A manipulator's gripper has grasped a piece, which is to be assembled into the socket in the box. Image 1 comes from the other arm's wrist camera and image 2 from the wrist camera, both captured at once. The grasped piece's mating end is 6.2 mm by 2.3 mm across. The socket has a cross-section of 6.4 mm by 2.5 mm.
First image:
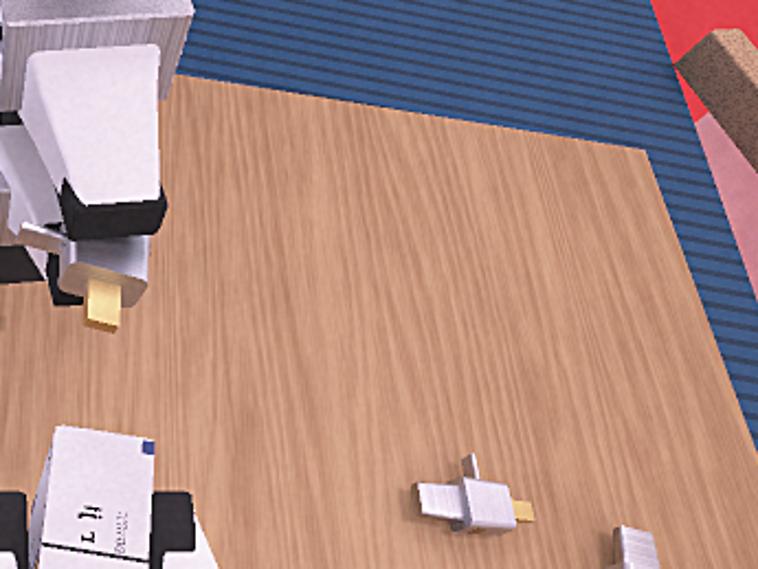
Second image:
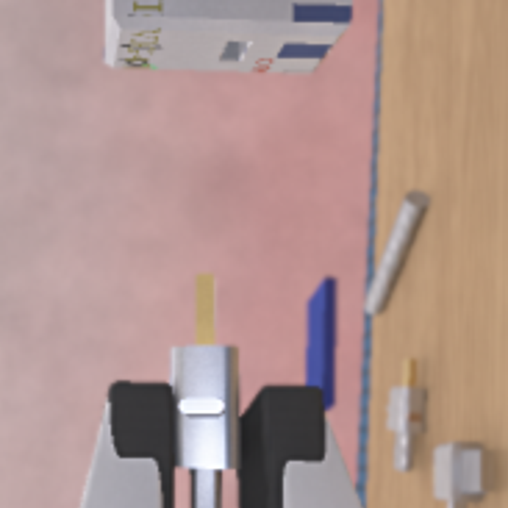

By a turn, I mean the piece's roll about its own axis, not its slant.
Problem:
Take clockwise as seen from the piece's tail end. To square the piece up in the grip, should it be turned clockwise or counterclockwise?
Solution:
clockwise
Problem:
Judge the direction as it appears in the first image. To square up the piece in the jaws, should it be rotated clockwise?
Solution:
no
